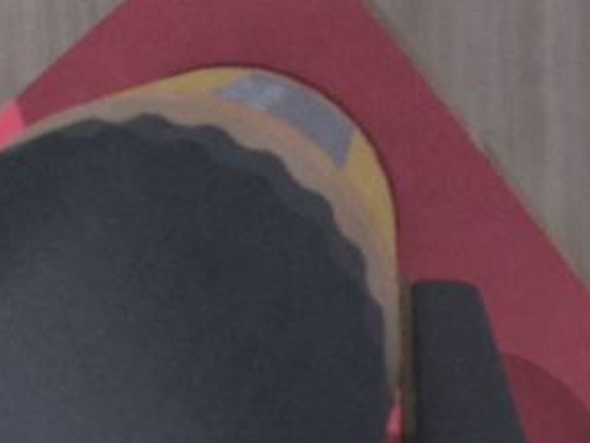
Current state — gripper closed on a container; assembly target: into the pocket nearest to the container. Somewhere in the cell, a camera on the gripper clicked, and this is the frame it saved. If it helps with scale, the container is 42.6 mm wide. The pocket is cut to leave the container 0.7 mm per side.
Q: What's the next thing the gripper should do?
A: It's lined up and straight, so push it straight in.
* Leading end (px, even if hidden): [231, 228]
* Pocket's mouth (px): [233, 228]
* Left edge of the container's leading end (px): [89, 231]
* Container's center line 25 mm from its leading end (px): [204, 268]
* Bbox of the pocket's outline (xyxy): [72, 62, 400, 387]
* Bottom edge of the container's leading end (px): [236, 369]
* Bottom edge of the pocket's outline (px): [238, 387]
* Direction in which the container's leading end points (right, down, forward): [0.00, -0.29, 0.96]
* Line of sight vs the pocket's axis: 12°
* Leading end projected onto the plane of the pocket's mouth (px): [232, 228]
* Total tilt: 0°
